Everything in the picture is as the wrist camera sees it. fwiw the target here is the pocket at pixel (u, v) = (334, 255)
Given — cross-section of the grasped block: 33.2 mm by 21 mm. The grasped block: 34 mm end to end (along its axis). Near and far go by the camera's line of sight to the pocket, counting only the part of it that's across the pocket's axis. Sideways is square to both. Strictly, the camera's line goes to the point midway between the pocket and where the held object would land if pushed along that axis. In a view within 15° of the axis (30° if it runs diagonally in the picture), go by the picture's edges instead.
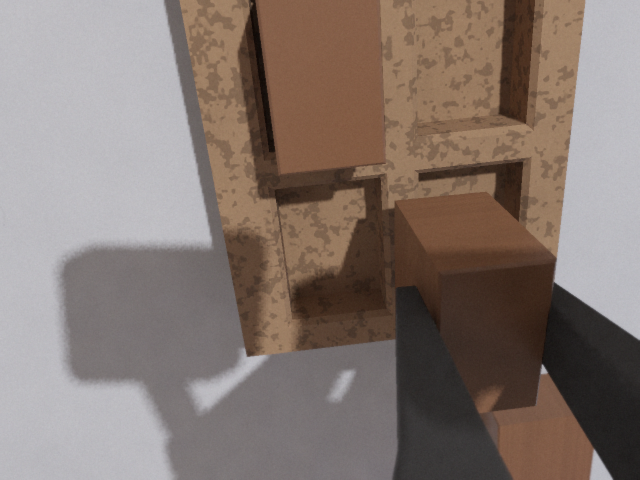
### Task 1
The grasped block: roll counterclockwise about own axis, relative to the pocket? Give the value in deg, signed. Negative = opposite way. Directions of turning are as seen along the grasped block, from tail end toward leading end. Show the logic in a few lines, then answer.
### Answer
Across its leading end, its midline runs from (396, 264) to (478, 256)
Matched to the pocket, that would run from (396, 265) to (478, 254)
So it's rolled about 2° clockwise
Answer: -2
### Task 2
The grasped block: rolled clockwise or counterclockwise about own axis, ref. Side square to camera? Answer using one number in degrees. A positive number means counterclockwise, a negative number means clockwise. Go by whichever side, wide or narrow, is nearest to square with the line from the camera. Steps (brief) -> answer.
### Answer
Across its leading end, its midline runs from (396, 264) to (478, 256)
Square to the camera, that would run from (401, 282) to (474, 237)
So it's rolled about 30° clockwise
Answer: -30
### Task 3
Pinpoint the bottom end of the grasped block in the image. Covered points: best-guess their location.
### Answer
(437, 260)
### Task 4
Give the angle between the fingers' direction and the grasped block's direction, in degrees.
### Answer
2°
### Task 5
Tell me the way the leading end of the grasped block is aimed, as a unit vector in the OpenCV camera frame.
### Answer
[-0.11, -0.43, 0.90]
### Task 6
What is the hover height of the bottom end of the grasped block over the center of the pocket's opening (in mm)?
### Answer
9.9 mm
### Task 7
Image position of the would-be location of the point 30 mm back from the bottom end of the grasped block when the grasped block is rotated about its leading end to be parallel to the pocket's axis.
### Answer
(478, 335)
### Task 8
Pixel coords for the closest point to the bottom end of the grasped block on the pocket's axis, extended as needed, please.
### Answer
(338, 274)
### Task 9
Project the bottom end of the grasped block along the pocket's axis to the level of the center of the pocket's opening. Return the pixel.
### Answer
(427, 241)
